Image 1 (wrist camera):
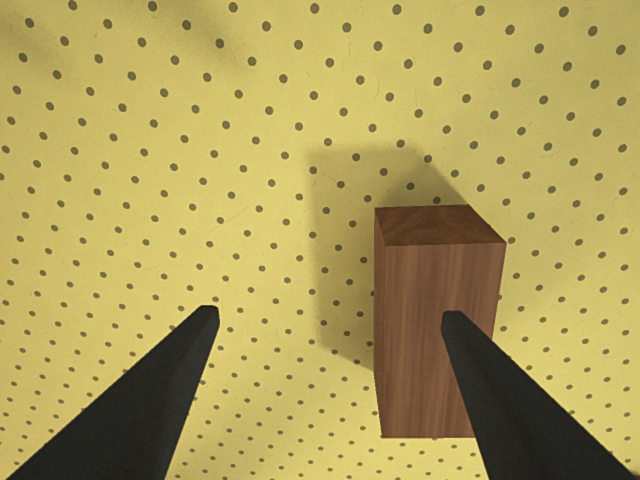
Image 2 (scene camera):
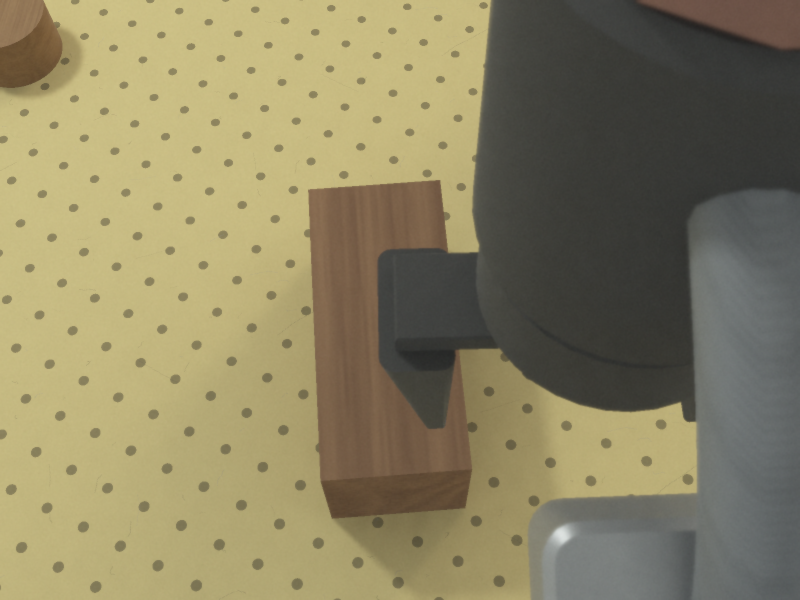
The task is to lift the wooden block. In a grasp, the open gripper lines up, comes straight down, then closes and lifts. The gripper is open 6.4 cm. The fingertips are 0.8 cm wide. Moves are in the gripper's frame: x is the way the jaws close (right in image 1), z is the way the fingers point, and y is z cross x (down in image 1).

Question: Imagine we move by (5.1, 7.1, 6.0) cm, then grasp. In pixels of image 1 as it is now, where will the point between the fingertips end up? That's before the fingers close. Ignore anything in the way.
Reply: (431, 370)

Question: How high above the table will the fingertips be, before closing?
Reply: 3.8 cm

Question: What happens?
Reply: It's held firmly, and lifts cleanly.
